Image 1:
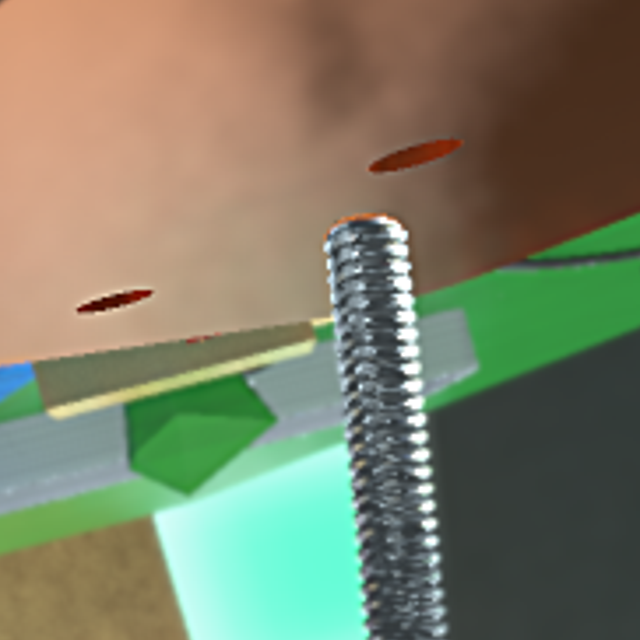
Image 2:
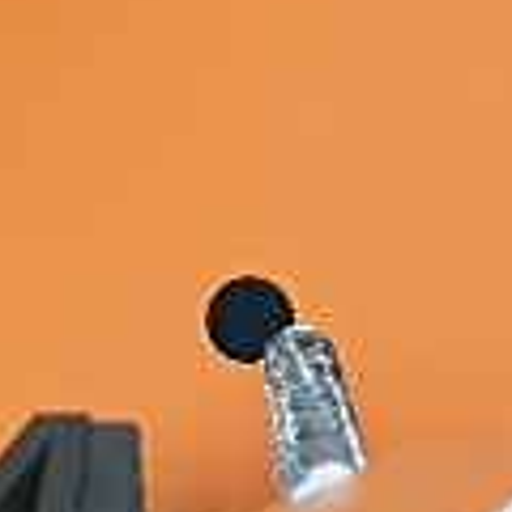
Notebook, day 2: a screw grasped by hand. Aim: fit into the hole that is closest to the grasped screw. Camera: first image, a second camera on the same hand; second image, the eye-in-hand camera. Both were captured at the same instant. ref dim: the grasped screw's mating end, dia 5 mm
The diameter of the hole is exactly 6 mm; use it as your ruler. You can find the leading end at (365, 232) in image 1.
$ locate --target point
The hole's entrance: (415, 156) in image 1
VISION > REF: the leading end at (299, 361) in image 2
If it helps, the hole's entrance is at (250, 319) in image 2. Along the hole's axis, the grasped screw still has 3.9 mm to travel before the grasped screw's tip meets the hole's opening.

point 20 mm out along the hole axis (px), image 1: (498, 473)
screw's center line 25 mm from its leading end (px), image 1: (404, 630)
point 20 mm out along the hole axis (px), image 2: (236, 273)
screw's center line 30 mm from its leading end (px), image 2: (328, 501)
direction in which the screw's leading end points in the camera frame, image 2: [-0.06, -0.29, 0.95]
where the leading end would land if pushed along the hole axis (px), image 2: (300, 367)
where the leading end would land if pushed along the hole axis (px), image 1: (347, 167)
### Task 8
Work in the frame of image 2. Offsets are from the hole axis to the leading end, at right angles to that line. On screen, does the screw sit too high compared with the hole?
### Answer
No
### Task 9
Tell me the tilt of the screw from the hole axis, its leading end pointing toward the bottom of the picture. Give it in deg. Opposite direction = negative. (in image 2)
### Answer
-20
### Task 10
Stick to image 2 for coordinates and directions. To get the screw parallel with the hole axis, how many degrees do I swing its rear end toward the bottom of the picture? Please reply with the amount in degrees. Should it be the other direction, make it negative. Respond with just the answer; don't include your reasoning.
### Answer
-20
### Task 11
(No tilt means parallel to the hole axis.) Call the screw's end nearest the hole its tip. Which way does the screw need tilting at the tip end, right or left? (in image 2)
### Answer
Right
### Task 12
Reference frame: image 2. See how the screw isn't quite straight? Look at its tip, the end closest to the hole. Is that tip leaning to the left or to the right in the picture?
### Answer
Left
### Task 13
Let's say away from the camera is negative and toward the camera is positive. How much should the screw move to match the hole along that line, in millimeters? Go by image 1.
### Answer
-2 mm
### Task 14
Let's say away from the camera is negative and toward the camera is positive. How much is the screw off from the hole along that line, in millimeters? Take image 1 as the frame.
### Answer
+2 mm
